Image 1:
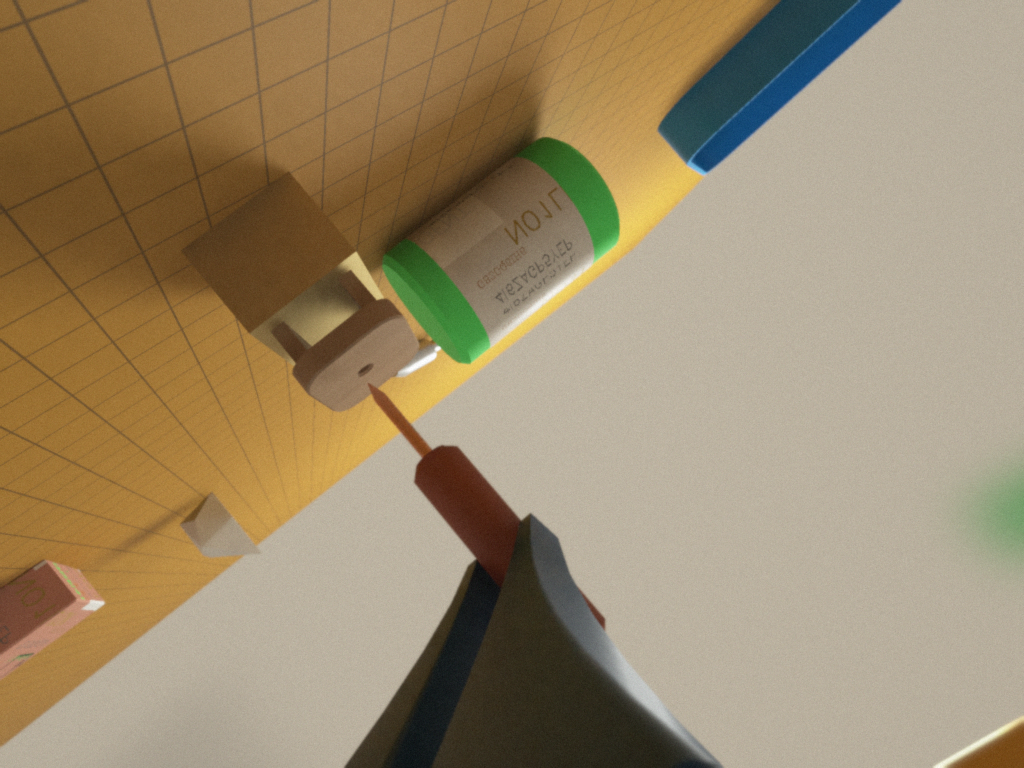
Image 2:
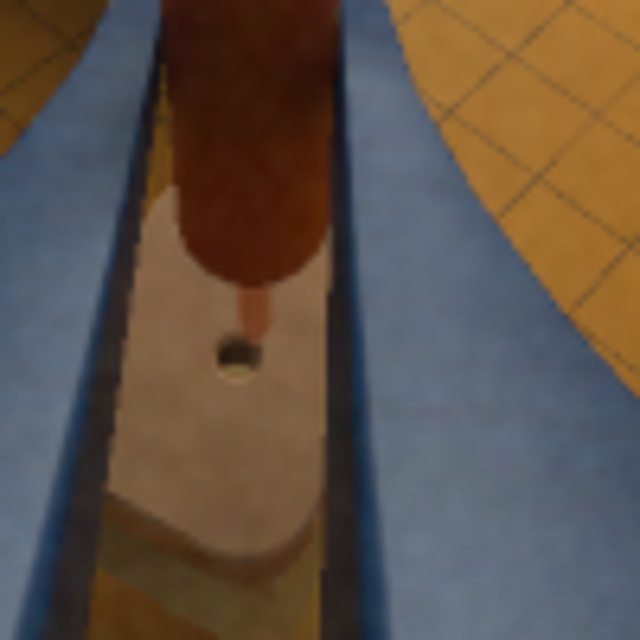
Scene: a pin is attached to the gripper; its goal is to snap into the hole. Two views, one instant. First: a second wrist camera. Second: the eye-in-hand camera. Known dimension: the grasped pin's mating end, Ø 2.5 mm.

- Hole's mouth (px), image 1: (365, 370)
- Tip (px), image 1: (368, 383)
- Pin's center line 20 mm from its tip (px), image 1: (433, 460)
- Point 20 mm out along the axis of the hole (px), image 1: (430, 448)
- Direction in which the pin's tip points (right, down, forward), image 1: [-0.65, -0.72, 0.23]
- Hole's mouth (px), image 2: (237, 356)
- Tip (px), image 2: (255, 342)
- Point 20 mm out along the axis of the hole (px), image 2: (242, 224)
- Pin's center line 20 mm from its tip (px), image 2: (253, 219)
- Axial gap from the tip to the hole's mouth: 2.2 mm
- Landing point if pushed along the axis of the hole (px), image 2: (254, 355)
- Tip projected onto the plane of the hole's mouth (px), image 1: (361, 375)
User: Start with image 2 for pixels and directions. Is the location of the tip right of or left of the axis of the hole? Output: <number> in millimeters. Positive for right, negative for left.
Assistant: 1.3
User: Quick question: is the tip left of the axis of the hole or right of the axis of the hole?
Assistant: Right
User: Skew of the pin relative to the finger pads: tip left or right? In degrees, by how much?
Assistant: 3.0 degrees right
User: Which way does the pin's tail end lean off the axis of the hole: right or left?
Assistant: Left
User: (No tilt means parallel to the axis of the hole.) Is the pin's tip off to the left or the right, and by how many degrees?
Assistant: The right, 1.8°
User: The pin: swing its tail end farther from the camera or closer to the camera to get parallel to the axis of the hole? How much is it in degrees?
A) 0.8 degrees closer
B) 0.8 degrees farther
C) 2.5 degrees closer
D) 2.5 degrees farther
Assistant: D
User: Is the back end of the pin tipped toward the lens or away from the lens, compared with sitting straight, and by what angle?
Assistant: Toward the lens, 2.5°
